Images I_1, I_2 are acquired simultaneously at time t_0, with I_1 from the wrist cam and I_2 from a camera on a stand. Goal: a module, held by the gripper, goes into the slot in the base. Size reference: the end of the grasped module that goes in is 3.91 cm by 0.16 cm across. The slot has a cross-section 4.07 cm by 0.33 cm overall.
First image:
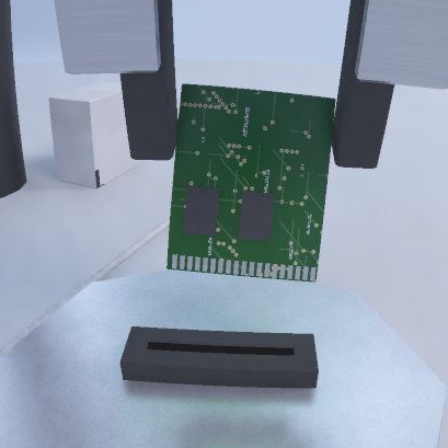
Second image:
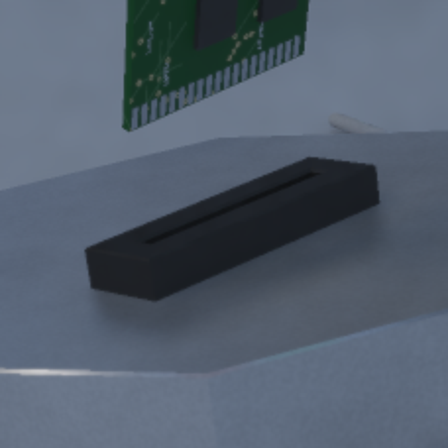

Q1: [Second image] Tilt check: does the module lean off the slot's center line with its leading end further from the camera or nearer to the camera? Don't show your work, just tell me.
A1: further
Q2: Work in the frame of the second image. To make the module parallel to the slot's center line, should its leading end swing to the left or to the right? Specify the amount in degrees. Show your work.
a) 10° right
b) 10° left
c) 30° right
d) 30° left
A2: Leading end at [215, 91]
10 mm back along its center line: [219, 33]
If it were straight, that would be at [207, 28]
The difference has a component of 11.8 px to the right
At about 6.4 px/mm, that's 11.8 / 6.4 = 1.8 mm
Its upper end leans asin(1.8 / 10) = 10° that way, so its leading end points to the left
So: a
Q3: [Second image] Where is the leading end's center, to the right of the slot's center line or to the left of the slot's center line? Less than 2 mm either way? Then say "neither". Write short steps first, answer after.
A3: Leading end at [215, 91], slot at [233, 204]
Gap along the axis ≈ 20.8 mm
Pushed straight in, it lands at [232, 217]
Its miss has a component of 3.0 px to the left
Scale that way ≈ 6.07 px/mm
Offset = 3.0 / 6.07 = 0.5 mm
So: neither
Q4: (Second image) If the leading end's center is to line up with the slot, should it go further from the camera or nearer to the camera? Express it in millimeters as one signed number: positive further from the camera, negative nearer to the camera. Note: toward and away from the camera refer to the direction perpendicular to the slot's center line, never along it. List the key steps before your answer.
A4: The second image: leading end at [215, 91], slot at [233, 204]
The first image: leading end at [241, 275], slot at [220, 348]
Let g be the gap along the axis, d the offset away from the second image's camera, and s the offset to the right in the second image
s ≈ -0.5 mm
In the second image it looks 18.0 mm out along the axis: 0.96 g + 0.27 d = 18.0
In the first image it looks 5.7 mm across the axis (right is positive): -0.73 d - 0.69 s = 5.7
Solving: g = 20.8 mm, d = -7.3 mm
So: 7.3
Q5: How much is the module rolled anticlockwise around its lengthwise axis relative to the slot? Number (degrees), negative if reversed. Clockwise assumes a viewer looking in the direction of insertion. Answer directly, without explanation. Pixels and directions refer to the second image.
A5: 0
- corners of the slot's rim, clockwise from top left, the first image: [148, 340], [293, 346], [294, 354], [146, 347]
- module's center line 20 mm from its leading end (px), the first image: [248, 198]
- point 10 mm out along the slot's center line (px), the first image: [219, 319]
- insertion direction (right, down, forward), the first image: [-0.05, 0.88, 0.46]
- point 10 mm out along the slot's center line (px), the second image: [226, 145]
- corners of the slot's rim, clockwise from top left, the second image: [137, 240], [310, 169], [324, 170], [151, 242]
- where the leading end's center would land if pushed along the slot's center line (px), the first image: [240, 336]
